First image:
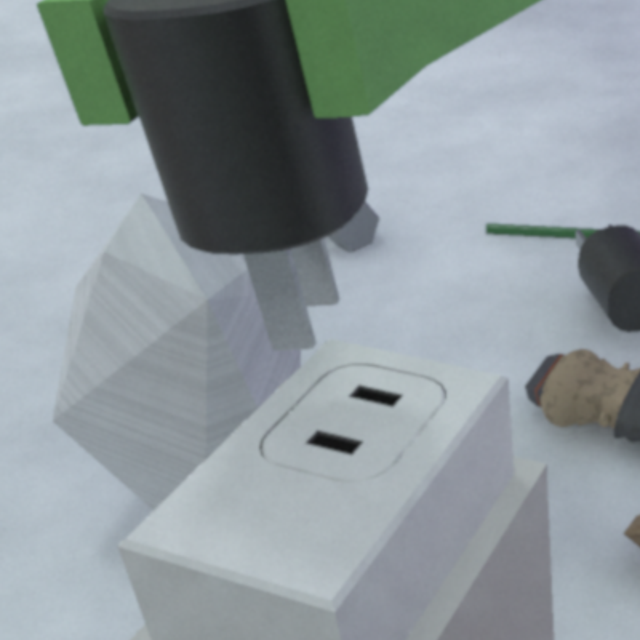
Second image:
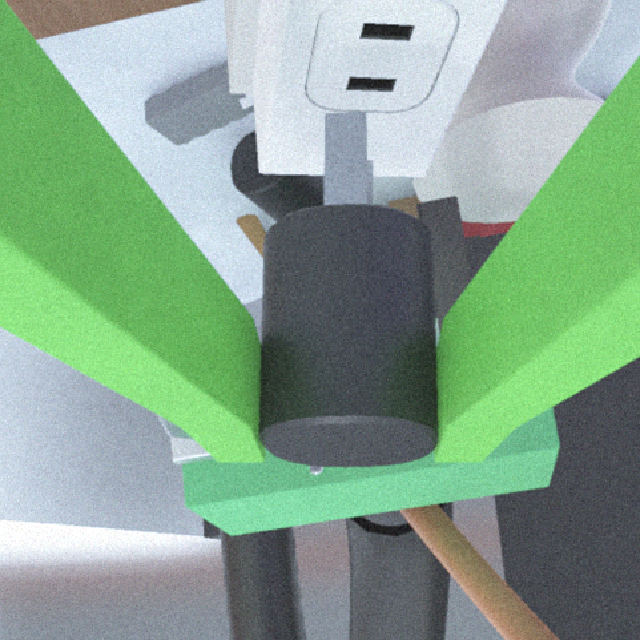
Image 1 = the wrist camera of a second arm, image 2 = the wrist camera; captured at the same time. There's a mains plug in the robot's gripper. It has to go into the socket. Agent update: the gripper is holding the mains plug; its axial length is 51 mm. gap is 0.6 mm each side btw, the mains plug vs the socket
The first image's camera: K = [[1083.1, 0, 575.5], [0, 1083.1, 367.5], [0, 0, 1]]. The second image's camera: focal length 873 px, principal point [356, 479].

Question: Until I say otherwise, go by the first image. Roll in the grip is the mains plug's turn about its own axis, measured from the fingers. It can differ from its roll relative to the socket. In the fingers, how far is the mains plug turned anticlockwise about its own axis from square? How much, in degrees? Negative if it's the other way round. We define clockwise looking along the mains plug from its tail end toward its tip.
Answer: 5
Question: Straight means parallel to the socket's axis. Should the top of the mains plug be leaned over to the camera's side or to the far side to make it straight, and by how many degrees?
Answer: To the camera's side, 3 degrees.
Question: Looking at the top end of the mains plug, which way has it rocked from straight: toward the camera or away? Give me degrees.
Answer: Away from the camera, 3°
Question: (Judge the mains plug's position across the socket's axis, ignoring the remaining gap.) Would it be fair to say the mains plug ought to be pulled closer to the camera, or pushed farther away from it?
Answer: pulled
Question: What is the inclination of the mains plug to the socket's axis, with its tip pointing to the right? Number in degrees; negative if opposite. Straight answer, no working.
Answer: 4
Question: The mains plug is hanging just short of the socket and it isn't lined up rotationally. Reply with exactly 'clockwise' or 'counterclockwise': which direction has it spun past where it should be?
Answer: counterclockwise
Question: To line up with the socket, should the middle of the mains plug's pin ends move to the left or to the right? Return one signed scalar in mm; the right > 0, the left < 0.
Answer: 5
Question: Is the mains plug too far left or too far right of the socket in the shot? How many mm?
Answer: Left, 5 mm
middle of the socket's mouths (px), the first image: [355, 418]
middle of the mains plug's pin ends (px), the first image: [307, 325]
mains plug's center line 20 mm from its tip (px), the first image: [274, 205]
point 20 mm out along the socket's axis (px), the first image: [337, 310]
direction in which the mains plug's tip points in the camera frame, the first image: [0.10, 0.83, 0.55]
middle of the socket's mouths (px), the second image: [378, 59]
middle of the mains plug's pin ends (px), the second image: [350, 138]
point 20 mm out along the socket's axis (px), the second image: [390, 168]
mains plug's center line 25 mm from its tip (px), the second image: [349, 283]
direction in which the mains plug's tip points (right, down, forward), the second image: [0.00, -0.97, 0.22]
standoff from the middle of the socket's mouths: 15 mm
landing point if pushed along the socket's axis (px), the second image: [341, 53]
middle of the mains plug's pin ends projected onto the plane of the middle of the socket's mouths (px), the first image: [323, 407]
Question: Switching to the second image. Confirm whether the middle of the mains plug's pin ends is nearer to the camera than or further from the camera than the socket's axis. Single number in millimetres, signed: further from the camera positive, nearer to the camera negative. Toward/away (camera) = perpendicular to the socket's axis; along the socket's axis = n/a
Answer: -2
